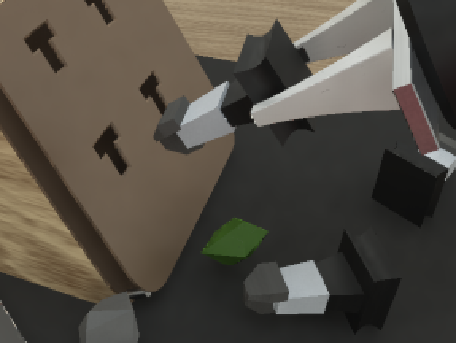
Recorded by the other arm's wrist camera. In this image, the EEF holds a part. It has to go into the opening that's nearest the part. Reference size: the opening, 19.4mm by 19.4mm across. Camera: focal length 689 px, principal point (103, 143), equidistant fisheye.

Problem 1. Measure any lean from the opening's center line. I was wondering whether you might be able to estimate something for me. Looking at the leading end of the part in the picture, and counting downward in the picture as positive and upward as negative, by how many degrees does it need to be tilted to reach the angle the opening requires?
-6°
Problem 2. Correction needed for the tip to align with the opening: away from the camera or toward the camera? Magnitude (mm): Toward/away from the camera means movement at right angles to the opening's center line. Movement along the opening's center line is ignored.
Away, 7 mm
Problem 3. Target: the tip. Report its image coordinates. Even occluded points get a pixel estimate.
(161, 139)
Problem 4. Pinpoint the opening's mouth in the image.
(115, 153)
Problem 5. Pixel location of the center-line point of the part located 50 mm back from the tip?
(267, 87)
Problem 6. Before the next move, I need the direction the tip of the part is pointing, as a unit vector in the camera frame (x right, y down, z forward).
[-0.73, 0.38, 0.56]
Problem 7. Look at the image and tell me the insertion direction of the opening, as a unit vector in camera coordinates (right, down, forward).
[-0.76, 0.29, 0.59]
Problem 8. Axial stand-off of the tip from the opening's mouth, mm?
29 mm
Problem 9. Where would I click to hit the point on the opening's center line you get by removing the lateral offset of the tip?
(168, 133)
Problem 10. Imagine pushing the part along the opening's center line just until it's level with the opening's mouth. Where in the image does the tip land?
(107, 159)
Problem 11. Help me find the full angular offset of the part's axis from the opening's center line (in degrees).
6°
